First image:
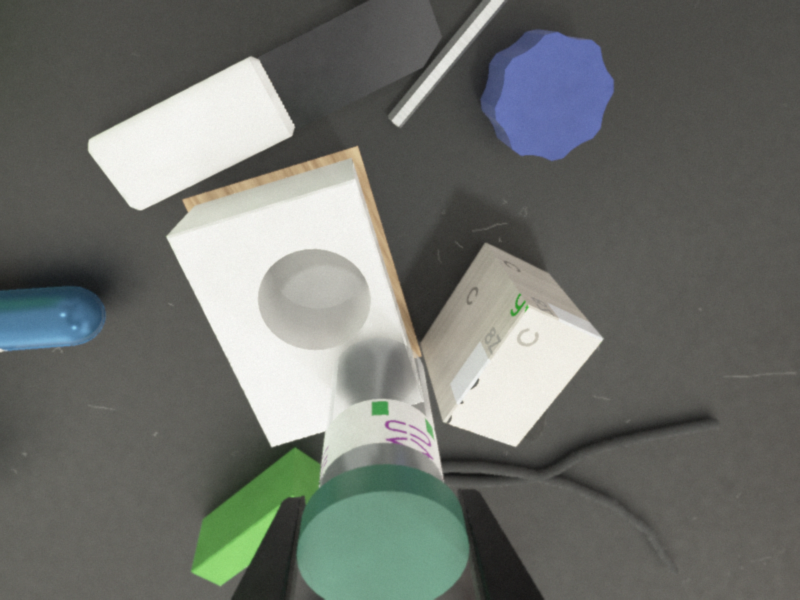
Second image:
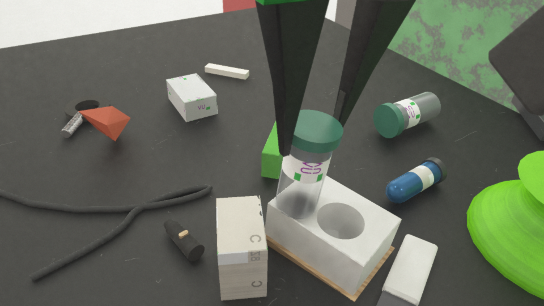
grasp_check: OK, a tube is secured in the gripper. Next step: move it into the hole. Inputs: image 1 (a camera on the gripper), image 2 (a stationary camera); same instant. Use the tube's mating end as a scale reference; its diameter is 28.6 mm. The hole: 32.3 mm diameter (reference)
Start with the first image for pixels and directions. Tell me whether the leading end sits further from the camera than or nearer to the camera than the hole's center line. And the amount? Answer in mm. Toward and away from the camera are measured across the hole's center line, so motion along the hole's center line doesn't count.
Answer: Further, 26.1 mm
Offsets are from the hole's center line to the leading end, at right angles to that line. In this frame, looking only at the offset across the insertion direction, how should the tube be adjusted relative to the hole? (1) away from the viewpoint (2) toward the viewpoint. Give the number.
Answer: 2
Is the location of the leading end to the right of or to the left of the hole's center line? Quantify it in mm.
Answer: Right, 17.9 mm
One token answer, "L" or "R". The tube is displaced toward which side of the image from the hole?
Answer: R
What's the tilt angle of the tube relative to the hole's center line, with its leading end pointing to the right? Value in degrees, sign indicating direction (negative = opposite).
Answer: 3
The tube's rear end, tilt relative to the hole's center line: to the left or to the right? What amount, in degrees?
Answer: Left, 3°
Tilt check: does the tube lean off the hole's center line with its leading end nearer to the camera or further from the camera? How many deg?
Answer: 0°
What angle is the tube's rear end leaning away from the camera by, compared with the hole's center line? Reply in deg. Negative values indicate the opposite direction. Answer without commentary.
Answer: 0
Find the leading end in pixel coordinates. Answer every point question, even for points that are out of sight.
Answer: [378, 376]
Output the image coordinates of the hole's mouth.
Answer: [315, 301]
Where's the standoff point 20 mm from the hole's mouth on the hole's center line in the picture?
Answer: [312, 335]
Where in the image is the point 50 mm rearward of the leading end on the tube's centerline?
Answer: [382, 499]
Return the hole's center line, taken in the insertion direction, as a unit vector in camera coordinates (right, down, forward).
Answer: [-0.11, -0.42, 0.90]
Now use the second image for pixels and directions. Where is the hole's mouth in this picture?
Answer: [340, 220]
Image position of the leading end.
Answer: [295, 204]
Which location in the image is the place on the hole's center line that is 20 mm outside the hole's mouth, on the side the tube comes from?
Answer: [346, 199]
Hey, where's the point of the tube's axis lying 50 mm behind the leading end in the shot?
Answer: [309, 145]
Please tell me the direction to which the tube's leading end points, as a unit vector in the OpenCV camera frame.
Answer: [-0.13, 0.78, 0.61]
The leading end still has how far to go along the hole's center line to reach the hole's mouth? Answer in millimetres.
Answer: 0.9 mm
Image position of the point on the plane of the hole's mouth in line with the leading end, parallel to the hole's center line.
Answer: [295, 205]
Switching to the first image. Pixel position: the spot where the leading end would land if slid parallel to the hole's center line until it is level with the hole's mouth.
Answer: [378, 374]
